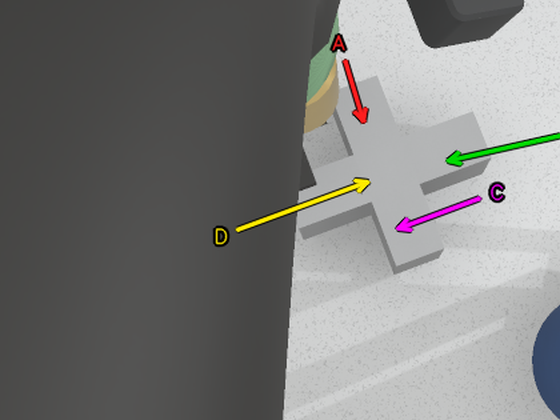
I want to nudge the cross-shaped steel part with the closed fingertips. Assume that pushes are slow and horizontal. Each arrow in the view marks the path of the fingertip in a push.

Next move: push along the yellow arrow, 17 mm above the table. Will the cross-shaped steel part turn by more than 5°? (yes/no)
no
